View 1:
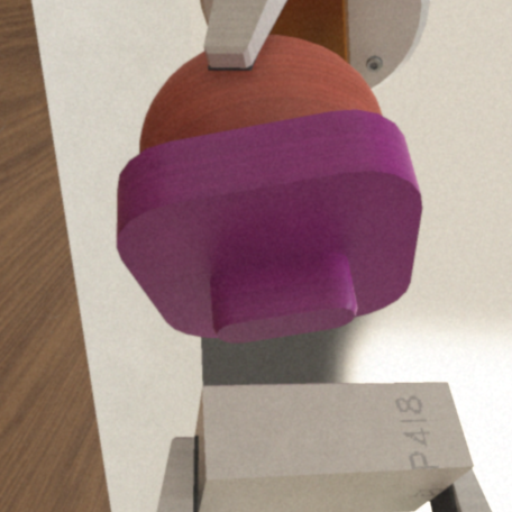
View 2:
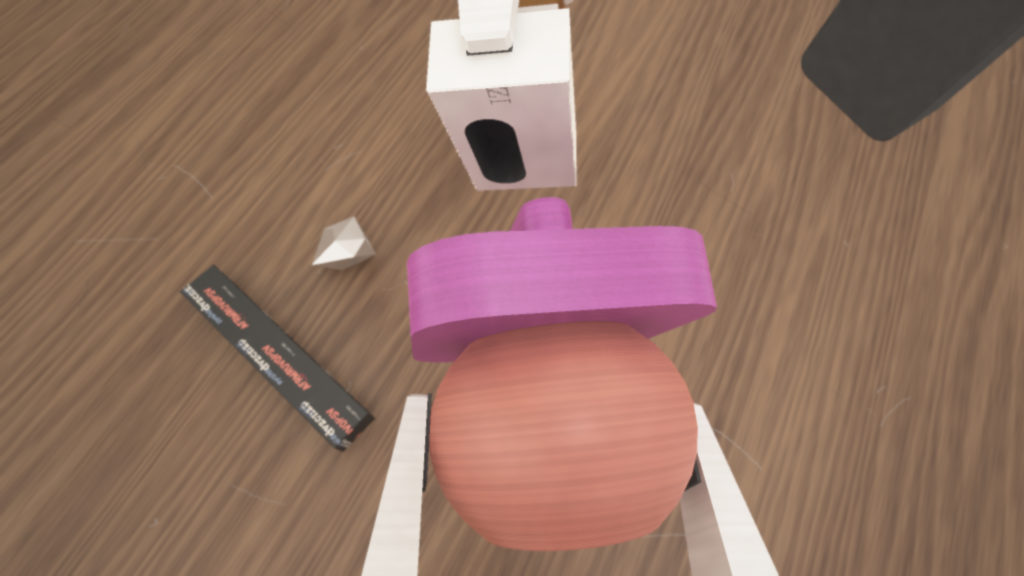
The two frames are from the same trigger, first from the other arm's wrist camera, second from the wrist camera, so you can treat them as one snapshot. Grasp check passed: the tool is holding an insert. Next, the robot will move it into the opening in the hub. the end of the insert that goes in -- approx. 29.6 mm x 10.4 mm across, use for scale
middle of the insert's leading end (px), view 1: (285, 326)
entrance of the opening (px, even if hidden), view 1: (291, 424)
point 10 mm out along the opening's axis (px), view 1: (285, 379)
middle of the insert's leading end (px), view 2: (534, 223)
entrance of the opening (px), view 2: (497, 155)
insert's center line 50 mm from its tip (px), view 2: (561, 452)
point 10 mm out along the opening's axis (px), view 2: (496, 193)
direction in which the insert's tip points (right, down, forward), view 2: [-0.10, -0.96, 0.24]
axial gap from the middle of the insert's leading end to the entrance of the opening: 17.5 mm
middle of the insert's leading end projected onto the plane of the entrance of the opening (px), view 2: (535, 154)
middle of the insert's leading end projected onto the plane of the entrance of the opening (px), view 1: (297, 405)
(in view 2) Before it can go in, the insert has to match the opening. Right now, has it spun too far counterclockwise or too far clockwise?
clockwise
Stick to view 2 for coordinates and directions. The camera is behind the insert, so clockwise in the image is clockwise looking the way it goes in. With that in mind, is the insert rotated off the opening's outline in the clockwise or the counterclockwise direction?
It's rotated off in the clockwise direction.
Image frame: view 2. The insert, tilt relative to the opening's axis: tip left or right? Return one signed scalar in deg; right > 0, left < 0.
-7
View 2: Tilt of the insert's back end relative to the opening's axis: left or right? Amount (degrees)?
right, 7°
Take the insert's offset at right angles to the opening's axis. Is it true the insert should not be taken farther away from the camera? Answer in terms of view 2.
No
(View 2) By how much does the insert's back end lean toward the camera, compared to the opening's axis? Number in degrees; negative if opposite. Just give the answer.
0
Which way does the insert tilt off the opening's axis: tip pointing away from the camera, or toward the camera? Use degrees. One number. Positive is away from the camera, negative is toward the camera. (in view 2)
0
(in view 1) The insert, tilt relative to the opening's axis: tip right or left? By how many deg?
0°
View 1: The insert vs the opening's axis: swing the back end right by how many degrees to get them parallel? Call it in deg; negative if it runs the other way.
0
